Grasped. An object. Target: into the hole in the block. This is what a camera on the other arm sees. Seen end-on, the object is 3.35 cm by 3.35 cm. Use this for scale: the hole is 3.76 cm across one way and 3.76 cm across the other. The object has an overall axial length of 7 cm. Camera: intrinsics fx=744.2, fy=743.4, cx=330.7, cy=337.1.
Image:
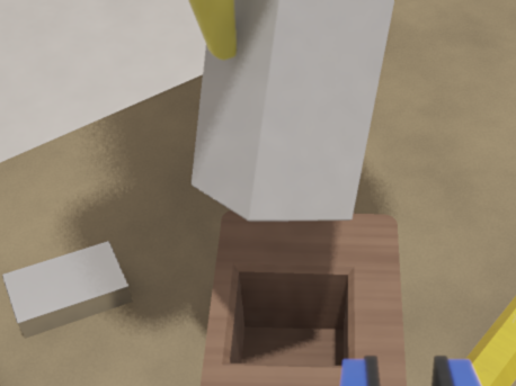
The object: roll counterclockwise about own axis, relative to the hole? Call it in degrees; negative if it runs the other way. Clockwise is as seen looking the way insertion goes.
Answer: 32
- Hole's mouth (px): [291, 313]
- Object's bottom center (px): [270, 202]

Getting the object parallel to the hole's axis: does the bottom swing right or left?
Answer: Right

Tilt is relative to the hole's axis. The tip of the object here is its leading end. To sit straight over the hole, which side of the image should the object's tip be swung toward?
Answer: Right
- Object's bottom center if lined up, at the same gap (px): [289, 219]

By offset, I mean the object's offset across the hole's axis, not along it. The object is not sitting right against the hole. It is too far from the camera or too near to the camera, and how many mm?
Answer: Too far from the camera, by 7 mm.

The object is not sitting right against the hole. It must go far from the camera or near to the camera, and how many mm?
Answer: Near to the camera, by 7 mm.
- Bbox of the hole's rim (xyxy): [228, 267, 348, 362]
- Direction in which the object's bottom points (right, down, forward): [-0.18, 0.90, 0.39]

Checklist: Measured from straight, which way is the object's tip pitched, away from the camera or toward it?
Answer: The tip is pitched 31° toward the camera.

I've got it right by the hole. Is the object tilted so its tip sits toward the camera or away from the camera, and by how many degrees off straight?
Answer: Tip toward the camera, 31°

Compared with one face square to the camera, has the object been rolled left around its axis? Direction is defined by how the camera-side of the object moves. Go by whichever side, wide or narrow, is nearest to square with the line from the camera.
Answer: No
